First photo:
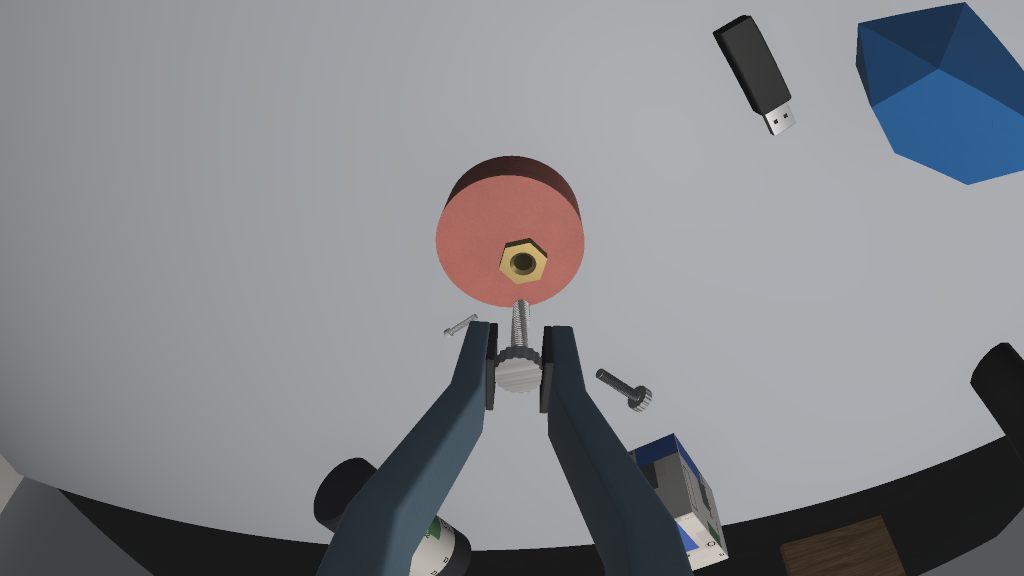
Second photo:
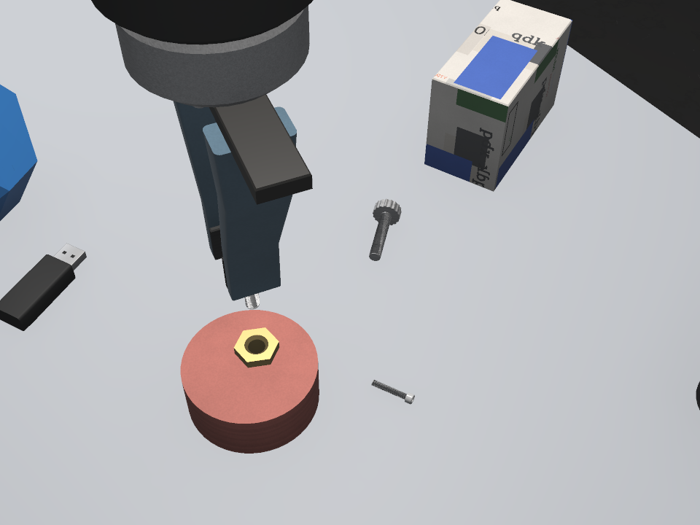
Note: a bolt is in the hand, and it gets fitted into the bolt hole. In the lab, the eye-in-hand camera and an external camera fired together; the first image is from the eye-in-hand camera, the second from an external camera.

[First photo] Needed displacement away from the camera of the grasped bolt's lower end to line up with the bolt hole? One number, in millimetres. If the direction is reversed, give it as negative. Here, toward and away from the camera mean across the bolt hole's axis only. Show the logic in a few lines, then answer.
The first photo: tip at (521, 306), bolt hole at (523, 264)
The second photo: tip at (252, 303), bolt hole at (256, 344)
Let g be the gap along the axis, d the offset away from the first photo's camera, and s the offset to the right in the first photo
s ≈ 0.1 mm
In the first photo it looks 14.5 mm out along the axis: 0.5 g + 0.87 d = 14.5
In the second photo it looks 0.5 mm across the axis (right is positive): 0.97 d - 0.24 s = 0.5
Solving: g = 28.1 mm, d = 0.5 mm
Final answer: -0.5
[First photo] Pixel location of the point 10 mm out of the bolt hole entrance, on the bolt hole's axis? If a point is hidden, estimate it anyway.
(522, 277)
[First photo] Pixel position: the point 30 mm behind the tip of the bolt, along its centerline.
(518, 364)
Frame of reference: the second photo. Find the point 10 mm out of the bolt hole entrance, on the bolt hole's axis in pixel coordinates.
(254, 330)
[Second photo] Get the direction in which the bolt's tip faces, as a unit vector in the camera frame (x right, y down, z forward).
[-0.01, 0.65, 0.76]
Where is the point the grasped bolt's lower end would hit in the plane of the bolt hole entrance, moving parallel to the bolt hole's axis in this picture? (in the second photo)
(257, 344)
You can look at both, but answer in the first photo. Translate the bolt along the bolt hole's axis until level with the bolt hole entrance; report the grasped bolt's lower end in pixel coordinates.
(523, 265)
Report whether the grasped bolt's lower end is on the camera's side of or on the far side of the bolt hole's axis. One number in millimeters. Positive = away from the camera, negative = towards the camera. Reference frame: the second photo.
0.2
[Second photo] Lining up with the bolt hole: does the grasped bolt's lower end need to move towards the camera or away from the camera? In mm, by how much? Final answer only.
towards, 0.2 mm
